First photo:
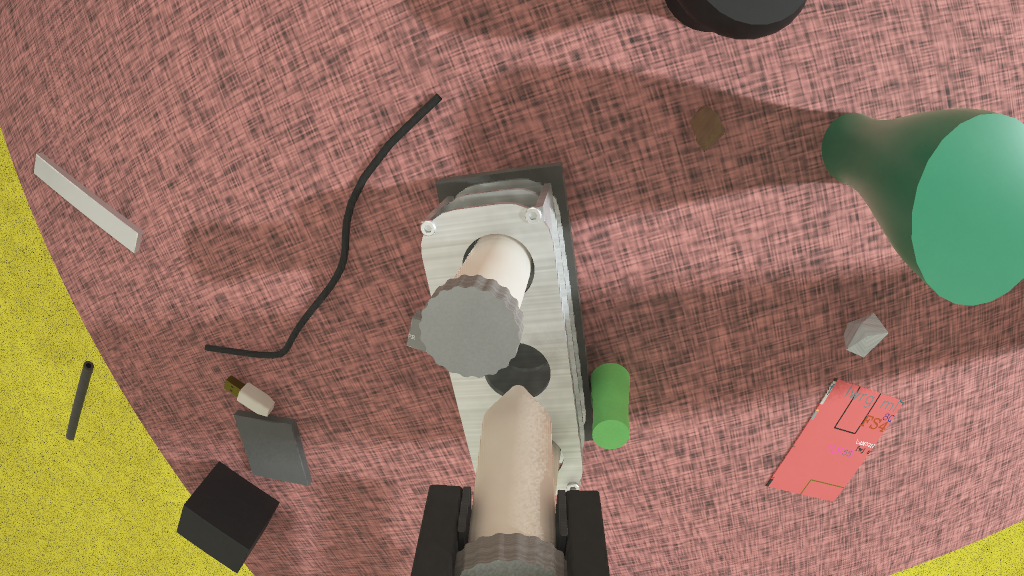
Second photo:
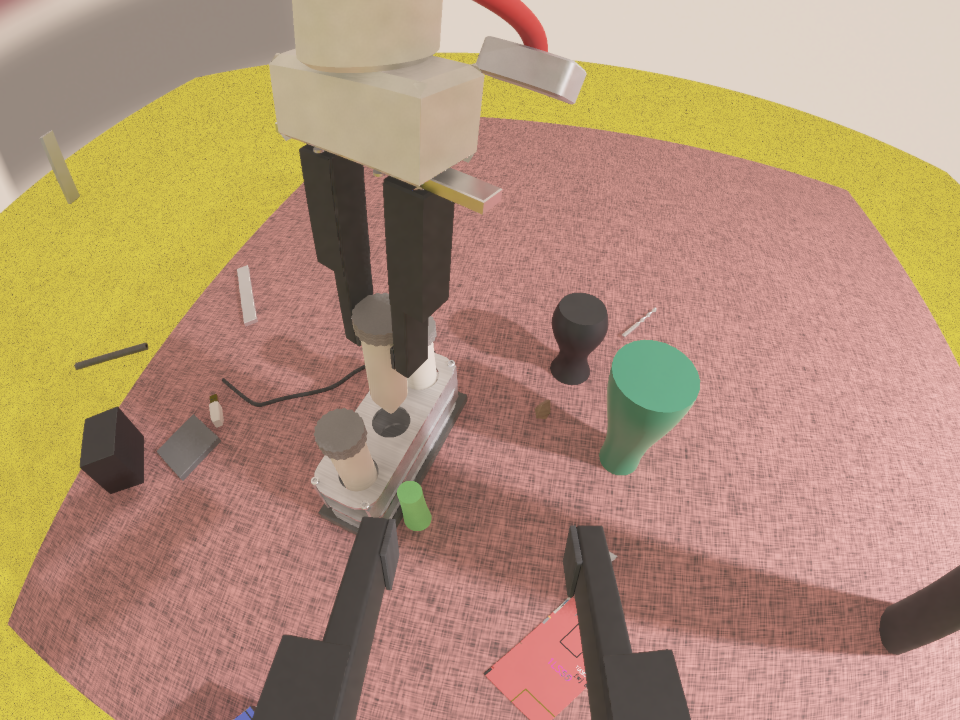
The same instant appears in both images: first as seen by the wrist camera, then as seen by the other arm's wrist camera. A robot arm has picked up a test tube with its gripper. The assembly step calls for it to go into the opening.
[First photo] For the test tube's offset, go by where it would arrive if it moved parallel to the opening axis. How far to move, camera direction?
1.3 mm away from the camera.
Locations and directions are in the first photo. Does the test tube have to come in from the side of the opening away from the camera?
No
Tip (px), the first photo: [518, 391]
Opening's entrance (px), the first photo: [516, 372]
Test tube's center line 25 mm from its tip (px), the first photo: [516, 430]
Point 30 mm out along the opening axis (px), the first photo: [506, 413]
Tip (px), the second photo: [391, 409]
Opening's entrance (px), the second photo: [391, 421]
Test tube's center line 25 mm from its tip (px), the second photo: [388, 389]
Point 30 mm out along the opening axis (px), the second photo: [384, 396]
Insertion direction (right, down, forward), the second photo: [0.00, 0.66, 0.75]
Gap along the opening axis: 15.7 mm
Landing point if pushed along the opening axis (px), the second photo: [394, 421]
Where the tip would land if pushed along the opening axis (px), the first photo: [523, 371]
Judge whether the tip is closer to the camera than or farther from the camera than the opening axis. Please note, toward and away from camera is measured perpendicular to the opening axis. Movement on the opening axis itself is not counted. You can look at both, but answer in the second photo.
Closer
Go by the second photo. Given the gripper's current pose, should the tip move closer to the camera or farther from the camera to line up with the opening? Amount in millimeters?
1.5 mm farther
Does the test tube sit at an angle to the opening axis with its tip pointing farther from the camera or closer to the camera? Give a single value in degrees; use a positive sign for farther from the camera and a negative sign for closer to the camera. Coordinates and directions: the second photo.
5.0
